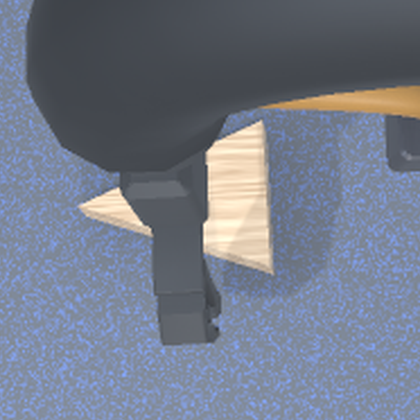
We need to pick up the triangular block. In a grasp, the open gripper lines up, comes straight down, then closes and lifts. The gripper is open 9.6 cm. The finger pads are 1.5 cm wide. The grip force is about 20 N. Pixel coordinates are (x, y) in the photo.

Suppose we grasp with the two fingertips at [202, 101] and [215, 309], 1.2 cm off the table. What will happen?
It's held firmly, and lifts cleanly.
